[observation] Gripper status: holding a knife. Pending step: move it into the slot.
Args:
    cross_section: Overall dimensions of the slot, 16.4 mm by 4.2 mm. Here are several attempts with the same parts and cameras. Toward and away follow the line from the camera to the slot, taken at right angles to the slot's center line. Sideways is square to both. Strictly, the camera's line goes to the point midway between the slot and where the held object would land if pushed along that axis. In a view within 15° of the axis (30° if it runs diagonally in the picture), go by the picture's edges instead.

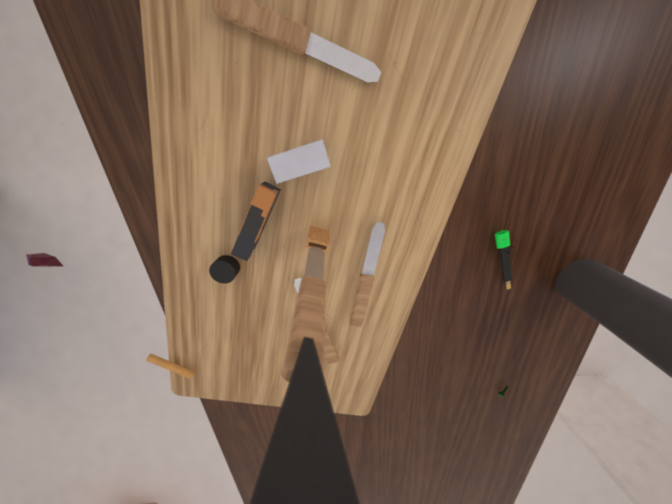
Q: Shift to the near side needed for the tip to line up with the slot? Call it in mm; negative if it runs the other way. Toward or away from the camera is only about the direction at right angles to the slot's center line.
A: 0.0
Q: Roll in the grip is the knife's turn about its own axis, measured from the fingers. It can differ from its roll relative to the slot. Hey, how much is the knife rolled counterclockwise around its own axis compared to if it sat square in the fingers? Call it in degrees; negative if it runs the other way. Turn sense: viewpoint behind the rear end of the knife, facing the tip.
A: 0
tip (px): [317, 247]
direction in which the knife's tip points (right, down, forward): [-0.03, -0.40, 0.92]
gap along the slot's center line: 3.6 mm

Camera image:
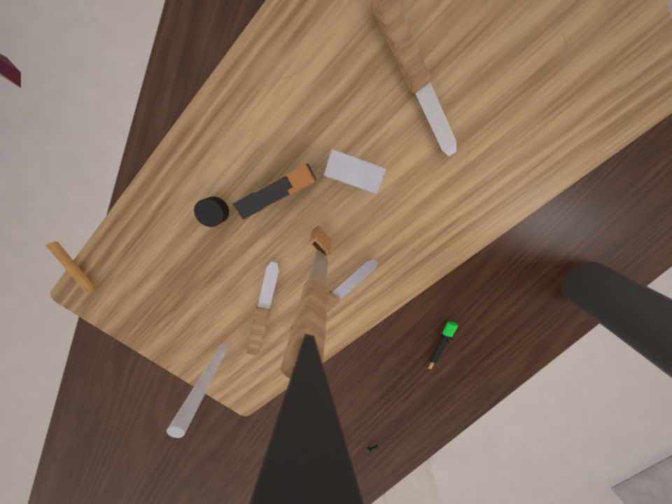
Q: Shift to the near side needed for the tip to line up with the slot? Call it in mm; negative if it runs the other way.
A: 3.4
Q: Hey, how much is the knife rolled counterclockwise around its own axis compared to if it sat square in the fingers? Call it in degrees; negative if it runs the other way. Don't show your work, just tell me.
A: -28
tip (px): [322, 253]
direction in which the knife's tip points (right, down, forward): [0.01, -0.35, 0.93]
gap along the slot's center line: 1.3 mm

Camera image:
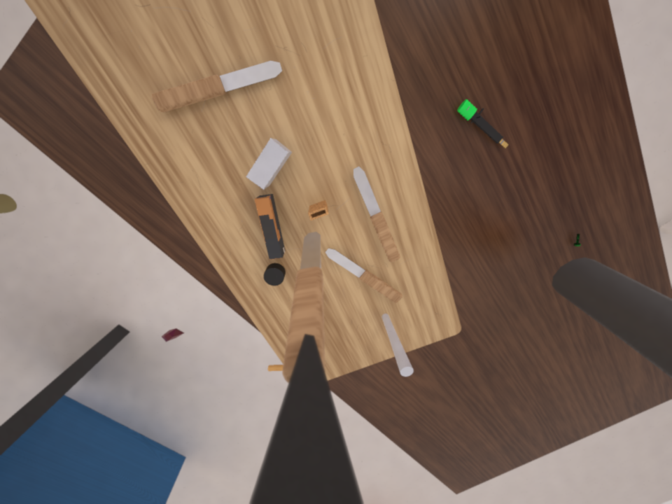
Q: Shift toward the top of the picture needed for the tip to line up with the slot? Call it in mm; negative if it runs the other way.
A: 1.4
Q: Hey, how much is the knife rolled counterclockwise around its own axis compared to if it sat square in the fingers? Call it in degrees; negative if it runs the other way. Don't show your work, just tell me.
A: 26
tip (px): [312, 232]
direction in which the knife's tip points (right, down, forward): [-0.06, -0.50, 0.87]
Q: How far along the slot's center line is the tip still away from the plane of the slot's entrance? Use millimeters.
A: Hard to tell when looking along the axis: roughly 43 to 71 mm. A look from the side would settle it.

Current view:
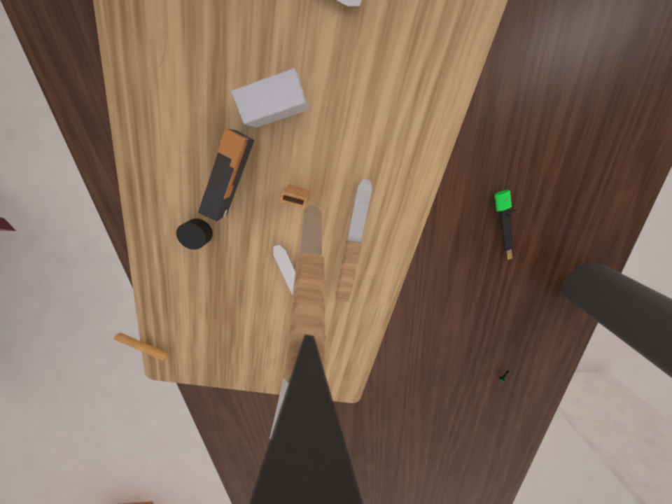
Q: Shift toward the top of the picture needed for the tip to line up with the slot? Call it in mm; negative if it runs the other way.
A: 5.1
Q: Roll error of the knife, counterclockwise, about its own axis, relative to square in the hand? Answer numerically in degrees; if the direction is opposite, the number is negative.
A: 1
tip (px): [313, 206]
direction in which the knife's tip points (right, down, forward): [-0.04, -0.66, 0.75]
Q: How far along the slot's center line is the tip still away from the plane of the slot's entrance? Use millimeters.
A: Hard to tell when looking along the axis: roughly 0 to 8 mm. A look from the side would settle it.

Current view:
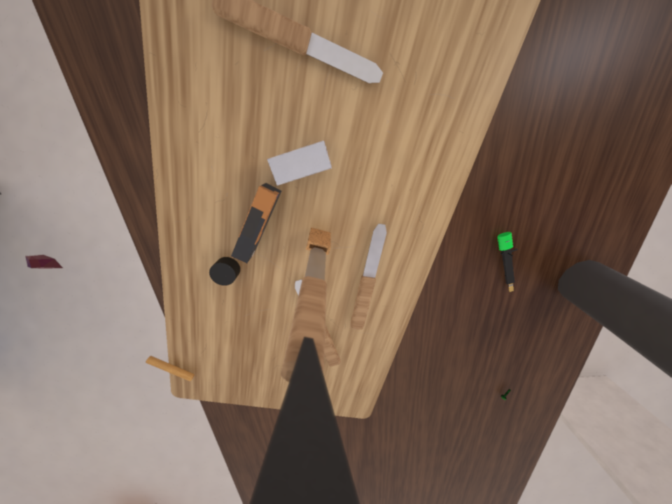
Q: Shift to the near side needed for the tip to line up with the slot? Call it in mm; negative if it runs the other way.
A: 0.1
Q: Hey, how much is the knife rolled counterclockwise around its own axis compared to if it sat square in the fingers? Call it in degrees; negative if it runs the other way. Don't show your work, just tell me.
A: 0
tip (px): [318, 248]
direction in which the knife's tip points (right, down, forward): [-0.02, -0.39, 0.92]
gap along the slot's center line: 0.8 mm

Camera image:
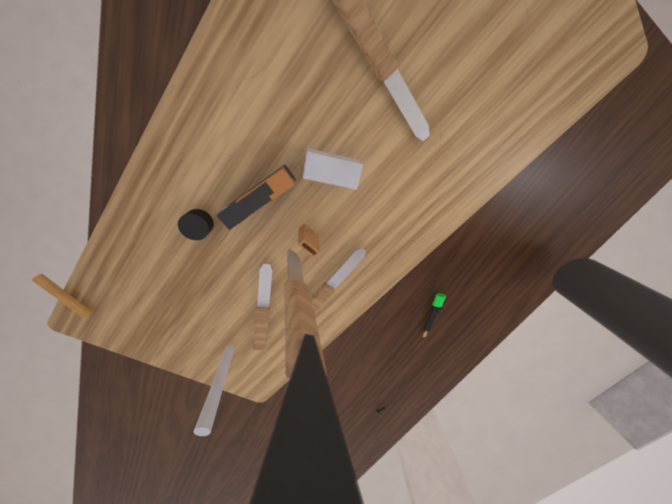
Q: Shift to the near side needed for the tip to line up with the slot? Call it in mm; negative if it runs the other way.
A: -1.7
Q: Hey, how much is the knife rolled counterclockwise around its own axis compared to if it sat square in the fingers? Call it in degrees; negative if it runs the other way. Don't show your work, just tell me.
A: -29
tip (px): [293, 251]
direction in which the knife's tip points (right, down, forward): [-0.20, -0.37, 0.91]
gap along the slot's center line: 9.0 mm

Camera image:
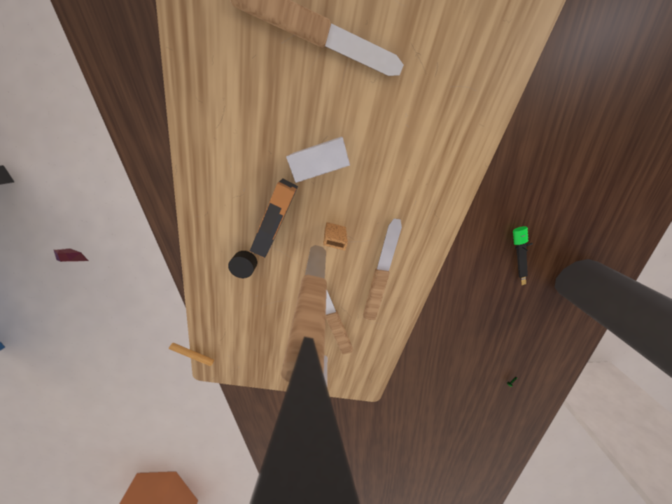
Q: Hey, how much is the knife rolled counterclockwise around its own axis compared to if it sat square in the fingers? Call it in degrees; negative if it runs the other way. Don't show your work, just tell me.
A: 0
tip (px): [318, 246]
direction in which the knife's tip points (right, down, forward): [-0.02, -0.41, 0.91]
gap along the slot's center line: 6.2 mm

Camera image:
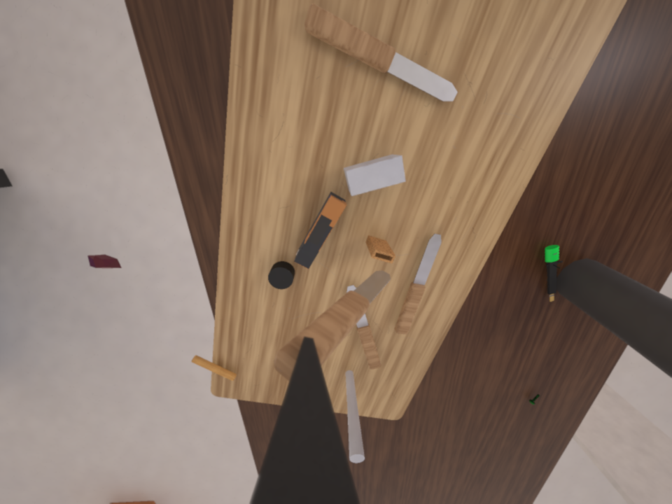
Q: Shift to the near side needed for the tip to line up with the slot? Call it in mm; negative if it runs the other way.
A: 3.8
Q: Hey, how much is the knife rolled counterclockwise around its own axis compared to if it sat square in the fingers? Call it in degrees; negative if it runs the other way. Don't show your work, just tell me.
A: -2
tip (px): [385, 272]
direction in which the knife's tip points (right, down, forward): [0.47, -0.22, 0.86]
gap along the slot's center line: 20.8 mm
